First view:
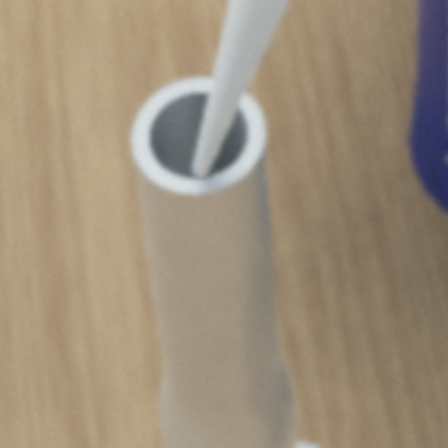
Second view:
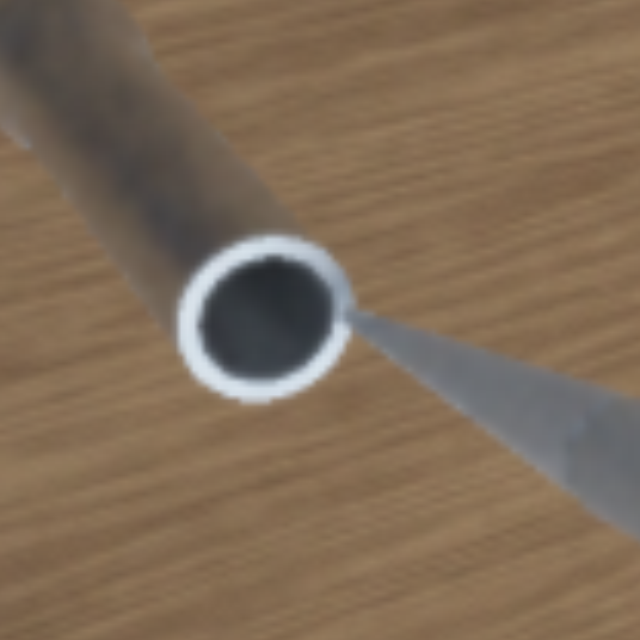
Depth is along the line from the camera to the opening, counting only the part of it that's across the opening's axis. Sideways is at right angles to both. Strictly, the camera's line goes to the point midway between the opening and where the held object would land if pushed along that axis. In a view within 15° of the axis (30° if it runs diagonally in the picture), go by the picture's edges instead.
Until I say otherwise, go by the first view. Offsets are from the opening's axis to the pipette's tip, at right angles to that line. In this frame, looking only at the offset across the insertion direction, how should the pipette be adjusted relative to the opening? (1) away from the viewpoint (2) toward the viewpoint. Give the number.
1
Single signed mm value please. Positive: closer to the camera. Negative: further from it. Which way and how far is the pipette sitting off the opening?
5.7
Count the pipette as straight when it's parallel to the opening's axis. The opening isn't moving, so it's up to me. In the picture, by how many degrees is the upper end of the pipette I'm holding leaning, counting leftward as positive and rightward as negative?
-13.3°
